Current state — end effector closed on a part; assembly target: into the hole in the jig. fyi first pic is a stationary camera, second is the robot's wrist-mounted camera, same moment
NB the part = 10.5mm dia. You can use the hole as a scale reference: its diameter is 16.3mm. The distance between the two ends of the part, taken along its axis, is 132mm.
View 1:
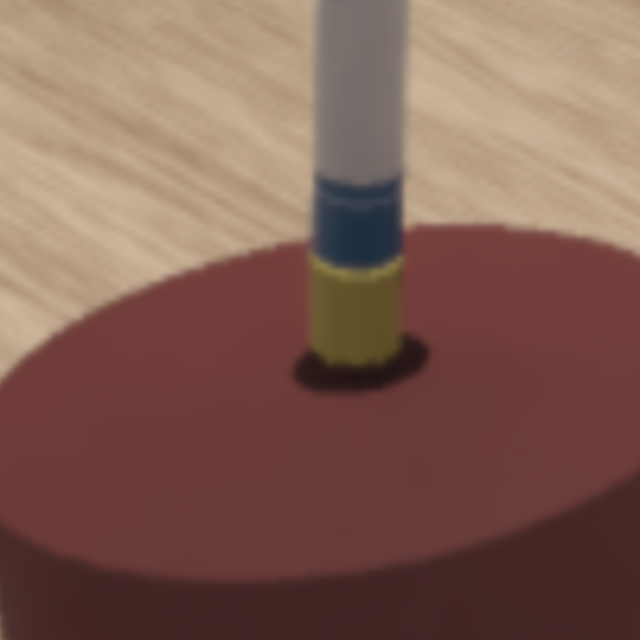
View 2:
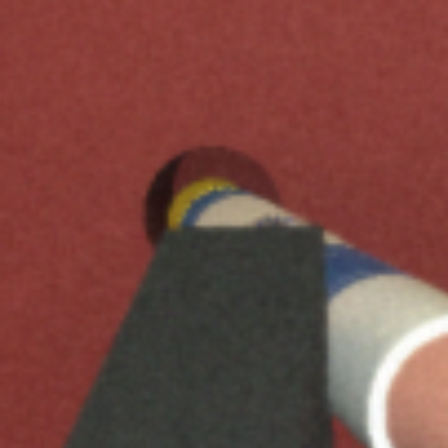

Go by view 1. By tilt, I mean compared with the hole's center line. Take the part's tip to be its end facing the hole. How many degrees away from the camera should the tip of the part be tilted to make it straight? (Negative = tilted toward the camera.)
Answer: -6°

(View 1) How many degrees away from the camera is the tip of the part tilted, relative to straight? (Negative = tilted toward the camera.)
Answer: 6°

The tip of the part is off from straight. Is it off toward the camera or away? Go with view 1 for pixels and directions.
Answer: away

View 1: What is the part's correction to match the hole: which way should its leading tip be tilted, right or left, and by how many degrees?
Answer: Right, 10 degrees
